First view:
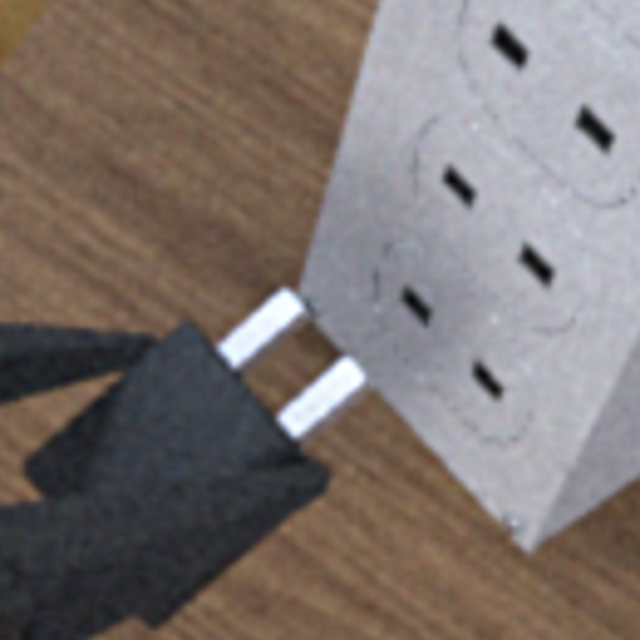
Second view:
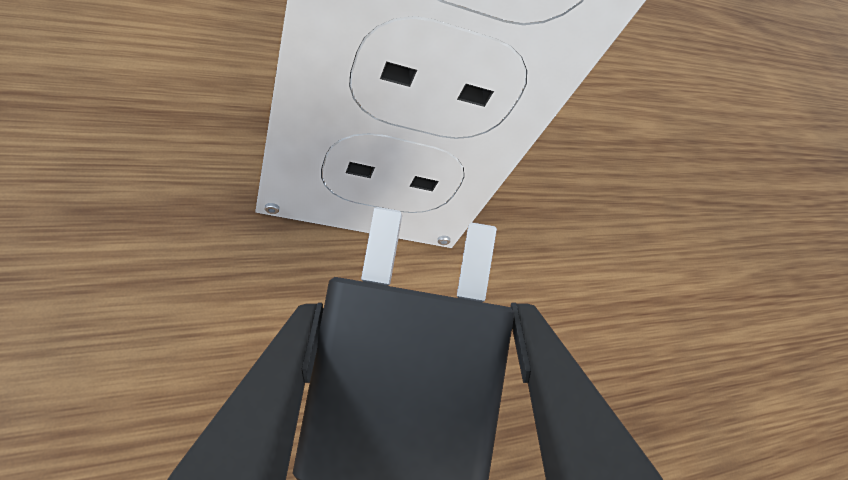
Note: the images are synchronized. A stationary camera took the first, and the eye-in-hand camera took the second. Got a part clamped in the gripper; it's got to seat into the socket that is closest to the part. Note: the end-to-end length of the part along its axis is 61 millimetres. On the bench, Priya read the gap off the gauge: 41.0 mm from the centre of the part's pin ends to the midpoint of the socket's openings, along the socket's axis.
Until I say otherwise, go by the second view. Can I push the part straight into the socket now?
No. Tilt the part's rear end 11 degrees right and 25 degrees towards the camera, pivoting on its tip. Turn it 19 degrees clockwise, as seen from its rear end. Move the part 1.2 mm right and 2.4 mm towards the camera. Then slide it straight in.

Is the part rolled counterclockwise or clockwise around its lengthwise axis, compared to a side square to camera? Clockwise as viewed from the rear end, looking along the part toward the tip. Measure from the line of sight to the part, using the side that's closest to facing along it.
Counterclockwise
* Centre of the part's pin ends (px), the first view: (330,336)
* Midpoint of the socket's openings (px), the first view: (497,225)
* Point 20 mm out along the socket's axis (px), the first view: (418,275)
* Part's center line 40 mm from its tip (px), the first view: (167,476)
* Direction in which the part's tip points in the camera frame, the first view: [0.75, -0.65, -0.14]
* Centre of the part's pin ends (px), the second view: (435,217)
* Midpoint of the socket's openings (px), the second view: (437,85)
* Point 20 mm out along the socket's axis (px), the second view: (439,141)
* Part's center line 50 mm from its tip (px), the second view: (397,436)
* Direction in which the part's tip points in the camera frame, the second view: [0.17, -0.98, 0.10]
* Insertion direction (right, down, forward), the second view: [0.00, -0.86, 0.52]
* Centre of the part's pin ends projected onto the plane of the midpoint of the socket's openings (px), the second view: (433,92)
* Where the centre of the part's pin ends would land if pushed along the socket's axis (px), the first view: (493,232)
